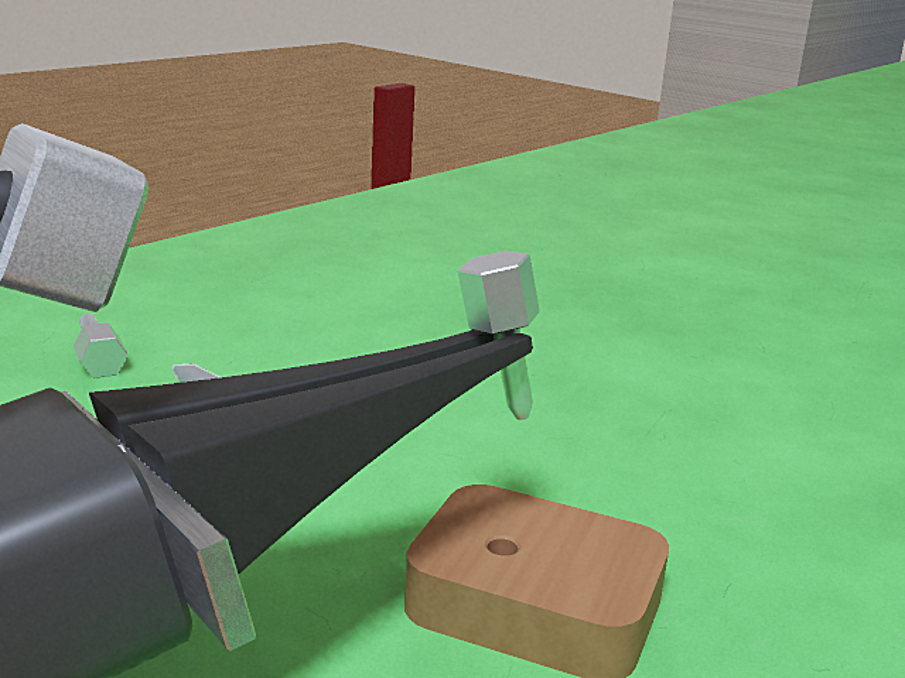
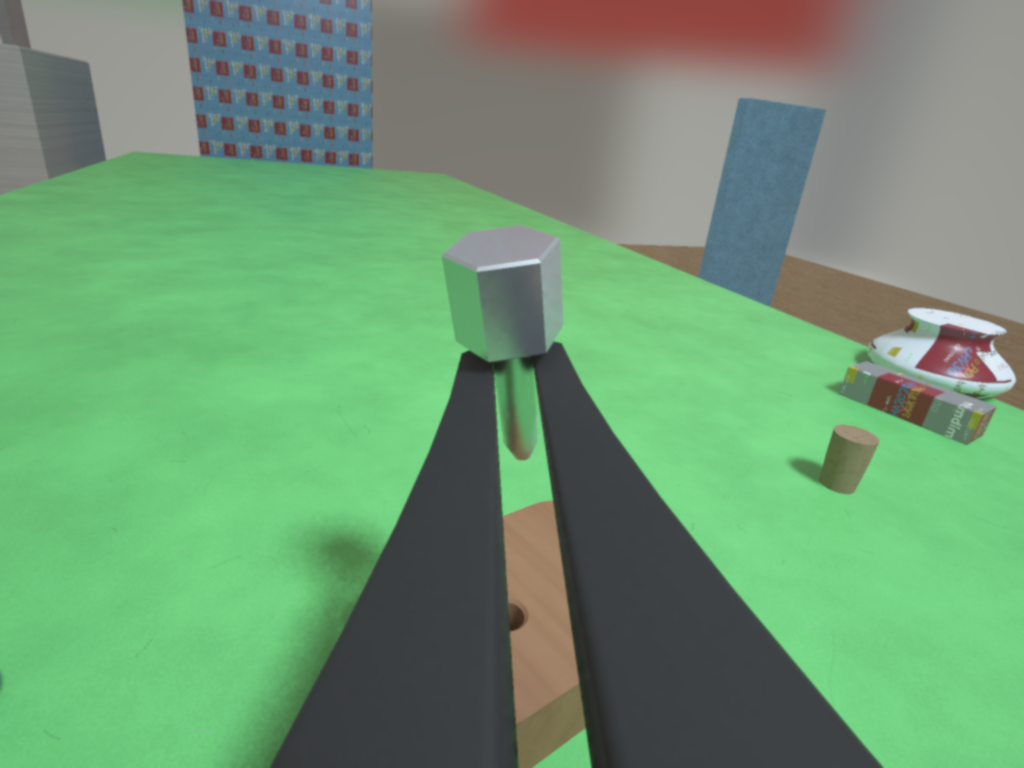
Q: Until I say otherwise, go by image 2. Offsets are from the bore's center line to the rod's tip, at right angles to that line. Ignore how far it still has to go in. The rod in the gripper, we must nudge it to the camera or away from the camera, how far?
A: To the camera, 3 mm.

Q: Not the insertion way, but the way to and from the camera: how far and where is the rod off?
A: 3 mm too far from the camera

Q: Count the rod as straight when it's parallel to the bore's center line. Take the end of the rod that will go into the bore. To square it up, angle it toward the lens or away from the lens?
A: Toward the lens

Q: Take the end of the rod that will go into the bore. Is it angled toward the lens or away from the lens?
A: Away from the lens

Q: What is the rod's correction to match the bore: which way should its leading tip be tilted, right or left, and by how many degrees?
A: Left, 9.5 degrees

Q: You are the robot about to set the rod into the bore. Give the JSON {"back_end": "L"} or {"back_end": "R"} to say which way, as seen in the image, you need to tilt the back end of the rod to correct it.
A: {"back_end": "R"}

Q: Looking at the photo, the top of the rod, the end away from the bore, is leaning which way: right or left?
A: left
